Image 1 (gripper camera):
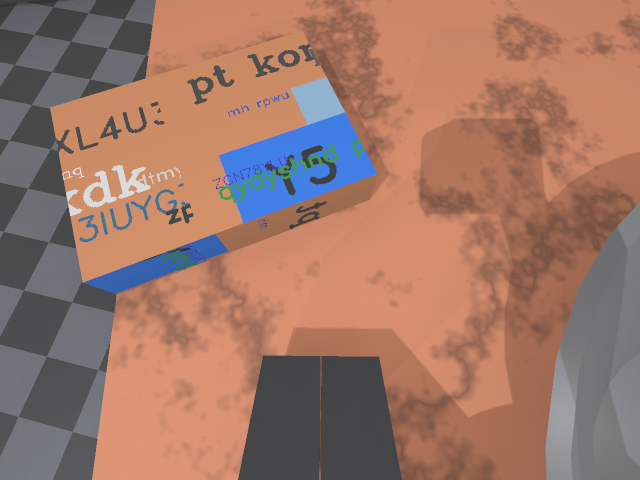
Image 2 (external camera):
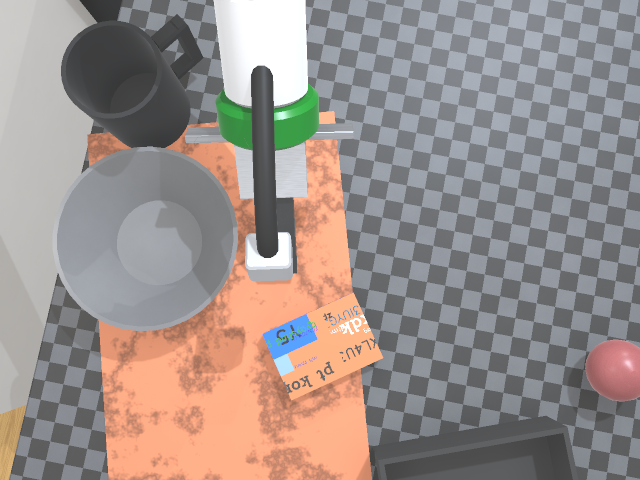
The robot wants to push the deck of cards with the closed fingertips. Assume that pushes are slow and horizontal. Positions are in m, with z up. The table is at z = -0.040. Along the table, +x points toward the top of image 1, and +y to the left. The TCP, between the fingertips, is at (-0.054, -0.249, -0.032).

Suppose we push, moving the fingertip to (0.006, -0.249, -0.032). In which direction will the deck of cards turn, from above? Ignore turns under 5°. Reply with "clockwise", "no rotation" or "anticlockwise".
anticlockwise
